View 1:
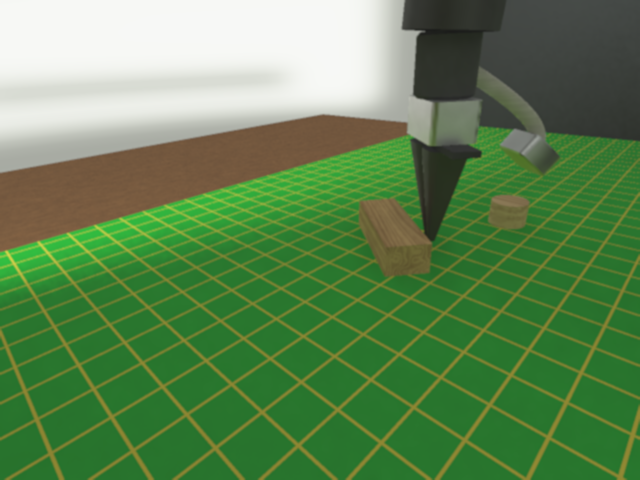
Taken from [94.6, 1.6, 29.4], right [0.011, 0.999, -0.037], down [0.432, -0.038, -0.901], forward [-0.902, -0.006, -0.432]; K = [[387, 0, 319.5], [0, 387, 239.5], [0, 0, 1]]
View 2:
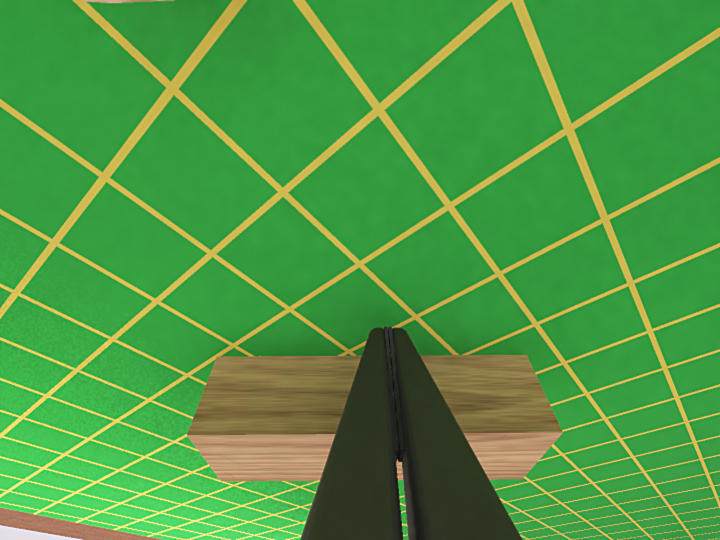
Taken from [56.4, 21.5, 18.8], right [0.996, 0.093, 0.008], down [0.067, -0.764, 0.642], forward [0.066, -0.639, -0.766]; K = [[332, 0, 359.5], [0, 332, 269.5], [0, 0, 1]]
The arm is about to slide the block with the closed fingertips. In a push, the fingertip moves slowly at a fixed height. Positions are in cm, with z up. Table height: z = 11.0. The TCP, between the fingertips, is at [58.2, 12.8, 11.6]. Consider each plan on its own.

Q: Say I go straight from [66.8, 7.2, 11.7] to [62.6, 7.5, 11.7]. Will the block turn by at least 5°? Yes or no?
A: No

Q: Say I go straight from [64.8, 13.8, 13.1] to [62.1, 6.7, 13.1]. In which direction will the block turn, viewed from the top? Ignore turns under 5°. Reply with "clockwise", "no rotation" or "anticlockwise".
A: clockwise

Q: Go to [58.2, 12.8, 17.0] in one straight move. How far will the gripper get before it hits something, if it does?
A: All the way

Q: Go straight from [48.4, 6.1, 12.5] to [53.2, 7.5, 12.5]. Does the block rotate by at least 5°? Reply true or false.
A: false

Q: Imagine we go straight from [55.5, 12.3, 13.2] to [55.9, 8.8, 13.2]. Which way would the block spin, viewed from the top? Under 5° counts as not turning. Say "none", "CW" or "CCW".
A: CCW

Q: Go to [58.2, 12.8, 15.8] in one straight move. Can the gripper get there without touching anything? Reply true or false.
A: true
